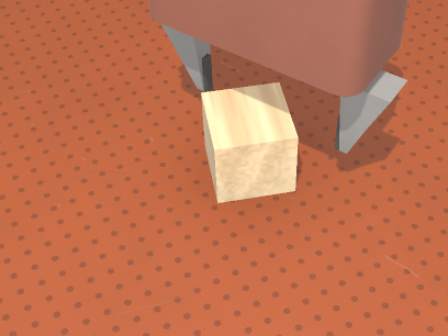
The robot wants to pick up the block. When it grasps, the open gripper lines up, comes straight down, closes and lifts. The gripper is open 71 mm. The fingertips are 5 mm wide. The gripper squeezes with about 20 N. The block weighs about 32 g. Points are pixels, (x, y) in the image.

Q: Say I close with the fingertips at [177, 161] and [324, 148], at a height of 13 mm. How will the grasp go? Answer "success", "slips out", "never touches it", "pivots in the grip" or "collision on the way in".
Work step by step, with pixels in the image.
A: Way in: clear.
The fingers overlap it by 23 mm from their tips.
Width at the pads: 37 mm
Once gripped, the pads press on it about 5° from head-on.
Weight: about 32 g
Center of mass: [248, 142], 3 mm horizontally from the middle of where it's gripped
The pads can hold that.
Answer: success
